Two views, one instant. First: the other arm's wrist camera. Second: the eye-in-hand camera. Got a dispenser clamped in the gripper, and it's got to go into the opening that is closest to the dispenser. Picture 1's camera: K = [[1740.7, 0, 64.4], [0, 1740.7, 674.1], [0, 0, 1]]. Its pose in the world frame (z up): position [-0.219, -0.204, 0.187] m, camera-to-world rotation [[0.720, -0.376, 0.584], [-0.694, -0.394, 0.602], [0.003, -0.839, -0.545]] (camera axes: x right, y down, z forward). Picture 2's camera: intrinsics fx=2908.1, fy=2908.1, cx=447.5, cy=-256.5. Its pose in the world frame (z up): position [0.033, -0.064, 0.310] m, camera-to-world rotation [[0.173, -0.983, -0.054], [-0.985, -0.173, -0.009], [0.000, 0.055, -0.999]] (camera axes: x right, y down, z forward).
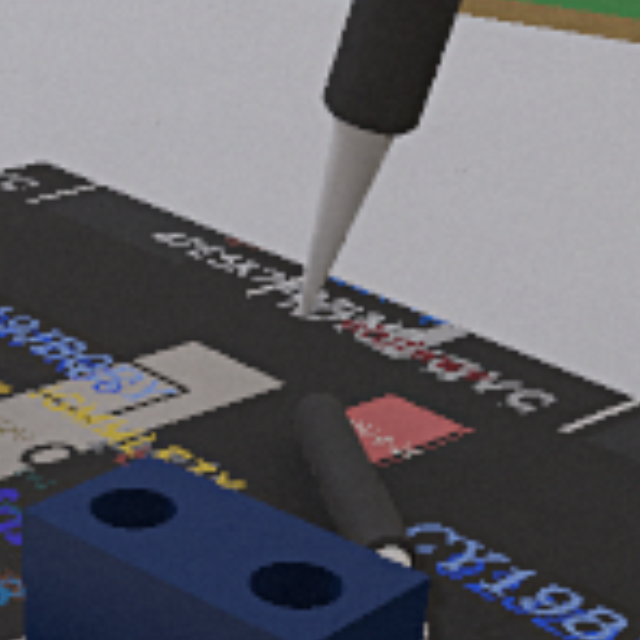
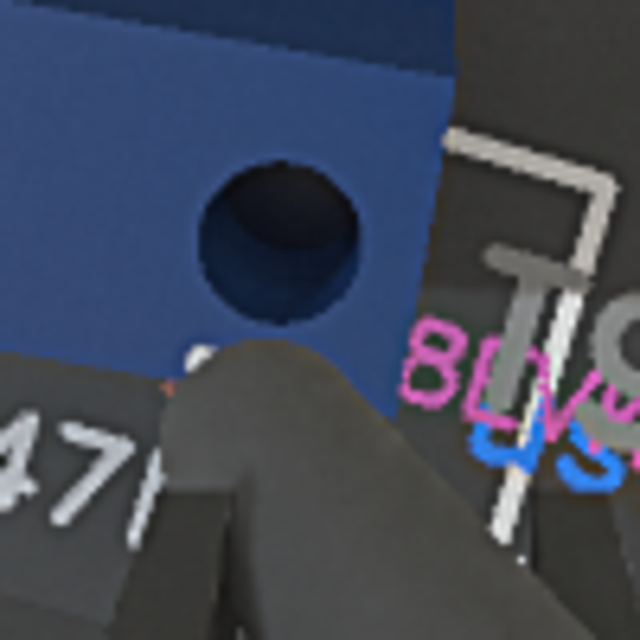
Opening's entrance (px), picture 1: x=296, y=584
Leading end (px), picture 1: x=302, y=314
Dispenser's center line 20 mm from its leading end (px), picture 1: x=345, y=184
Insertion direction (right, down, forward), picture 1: [0.00, 0.84, 0.54]
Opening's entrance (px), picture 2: x=280, y=243
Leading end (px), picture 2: x=201, y=358
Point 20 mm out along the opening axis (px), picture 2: x=266, y=297
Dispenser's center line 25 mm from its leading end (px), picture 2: x=250, y=426
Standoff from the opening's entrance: 43 mm
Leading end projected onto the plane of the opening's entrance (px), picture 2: x=242, y=230
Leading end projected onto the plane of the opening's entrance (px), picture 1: x=281, y=575

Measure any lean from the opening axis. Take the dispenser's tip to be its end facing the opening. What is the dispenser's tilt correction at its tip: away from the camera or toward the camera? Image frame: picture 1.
The tip needs 1.7° toward the camera.

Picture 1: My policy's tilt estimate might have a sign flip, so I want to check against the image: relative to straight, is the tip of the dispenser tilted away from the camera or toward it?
The tip is tilted away from the camera.

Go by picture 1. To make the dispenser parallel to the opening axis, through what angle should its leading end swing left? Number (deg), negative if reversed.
-13.0

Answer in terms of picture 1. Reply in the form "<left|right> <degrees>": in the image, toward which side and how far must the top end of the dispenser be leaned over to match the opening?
left 13.0

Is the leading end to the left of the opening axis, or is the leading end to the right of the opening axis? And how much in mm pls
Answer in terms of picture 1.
3 mm left

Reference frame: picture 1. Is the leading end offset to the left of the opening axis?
Yes

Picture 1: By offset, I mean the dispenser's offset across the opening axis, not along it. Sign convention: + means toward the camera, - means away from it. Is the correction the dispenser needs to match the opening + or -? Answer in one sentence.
The correction is +.

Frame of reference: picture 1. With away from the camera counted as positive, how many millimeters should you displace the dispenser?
-3 mm
